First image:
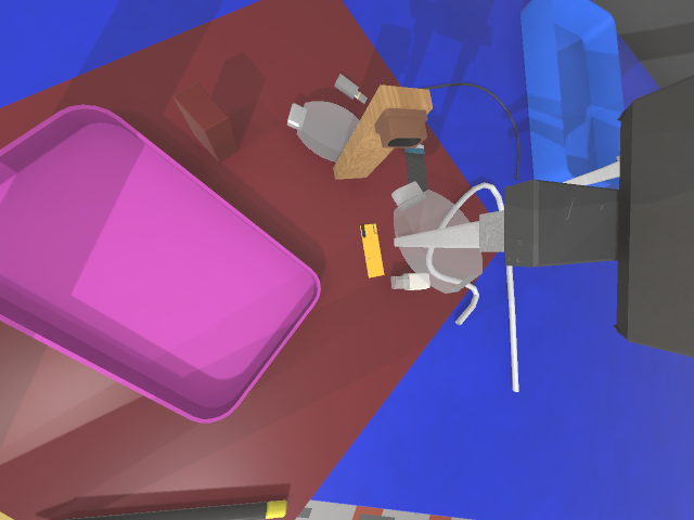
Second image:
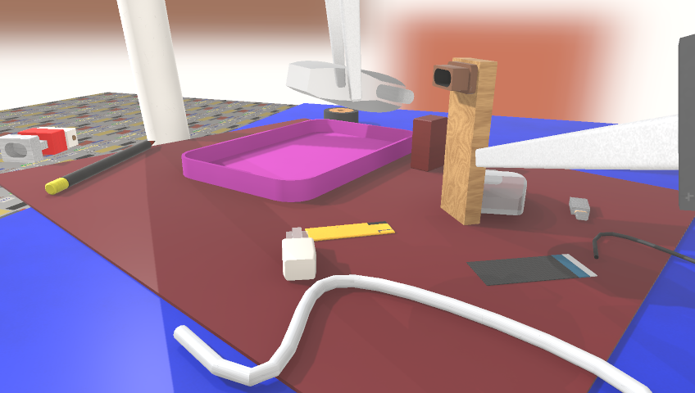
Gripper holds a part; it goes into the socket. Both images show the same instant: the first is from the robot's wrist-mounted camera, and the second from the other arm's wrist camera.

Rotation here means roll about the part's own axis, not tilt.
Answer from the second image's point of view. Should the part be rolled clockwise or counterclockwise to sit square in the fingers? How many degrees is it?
4° clockwise
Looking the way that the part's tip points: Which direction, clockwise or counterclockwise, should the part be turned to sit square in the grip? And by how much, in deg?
4° clockwise
